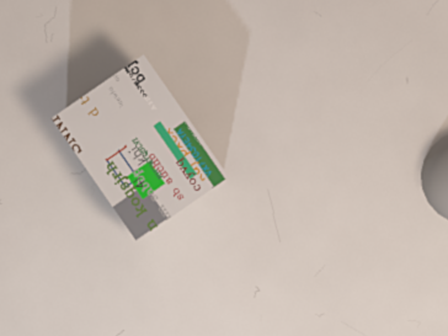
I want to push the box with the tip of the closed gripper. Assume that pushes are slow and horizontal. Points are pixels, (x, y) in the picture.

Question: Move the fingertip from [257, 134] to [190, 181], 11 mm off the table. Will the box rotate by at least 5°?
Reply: Yes

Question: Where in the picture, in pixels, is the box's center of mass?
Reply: [141, 152]

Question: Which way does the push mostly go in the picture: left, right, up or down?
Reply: left
